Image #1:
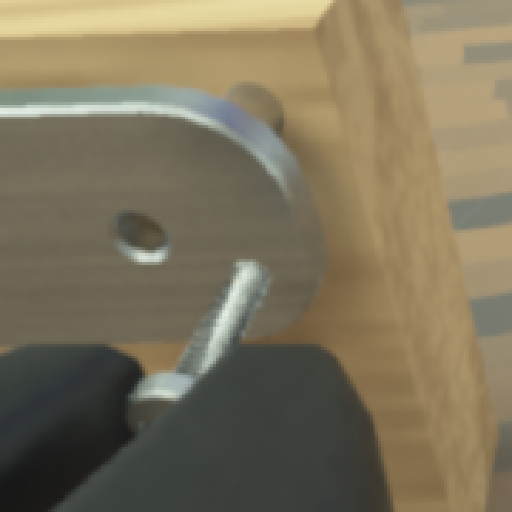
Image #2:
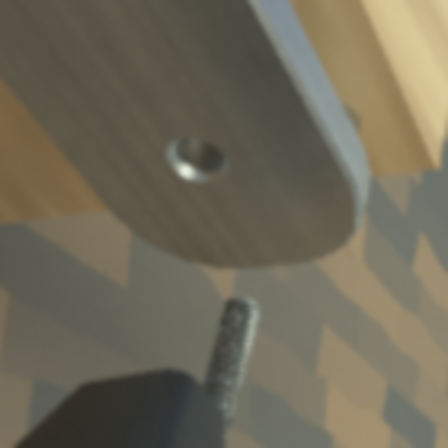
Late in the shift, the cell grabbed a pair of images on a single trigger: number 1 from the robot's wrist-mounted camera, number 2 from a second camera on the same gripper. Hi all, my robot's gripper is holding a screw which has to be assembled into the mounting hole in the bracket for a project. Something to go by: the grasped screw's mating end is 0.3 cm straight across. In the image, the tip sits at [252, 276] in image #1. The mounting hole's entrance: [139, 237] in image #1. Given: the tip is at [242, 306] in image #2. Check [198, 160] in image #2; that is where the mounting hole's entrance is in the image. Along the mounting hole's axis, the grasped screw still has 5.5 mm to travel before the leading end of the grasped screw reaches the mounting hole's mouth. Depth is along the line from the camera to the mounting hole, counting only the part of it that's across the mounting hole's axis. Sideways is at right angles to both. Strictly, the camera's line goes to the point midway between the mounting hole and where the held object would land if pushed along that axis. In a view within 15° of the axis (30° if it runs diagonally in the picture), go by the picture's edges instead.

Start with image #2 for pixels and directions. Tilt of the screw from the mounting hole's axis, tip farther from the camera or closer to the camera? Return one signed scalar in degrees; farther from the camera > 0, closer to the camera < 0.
0.0
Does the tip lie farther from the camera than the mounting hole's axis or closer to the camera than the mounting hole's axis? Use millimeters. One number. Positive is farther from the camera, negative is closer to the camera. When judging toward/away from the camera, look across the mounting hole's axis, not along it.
9
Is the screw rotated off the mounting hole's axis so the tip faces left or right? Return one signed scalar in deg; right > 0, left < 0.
0.0
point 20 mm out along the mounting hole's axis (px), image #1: [15, 407]
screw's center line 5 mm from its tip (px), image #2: [229, 358]
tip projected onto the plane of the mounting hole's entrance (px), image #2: [257, 251]
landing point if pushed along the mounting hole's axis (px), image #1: [274, 236]
